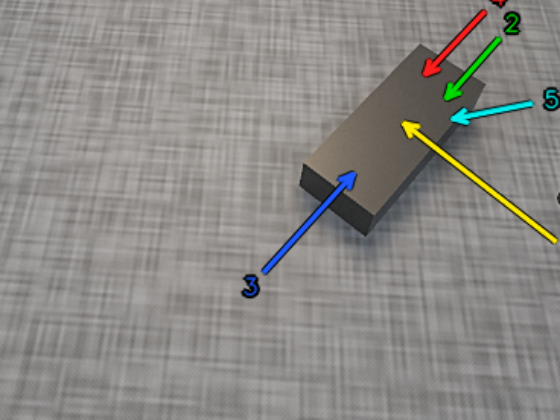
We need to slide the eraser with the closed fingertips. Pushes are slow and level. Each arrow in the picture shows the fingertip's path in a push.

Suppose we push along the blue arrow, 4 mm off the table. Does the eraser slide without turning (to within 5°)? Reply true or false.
true
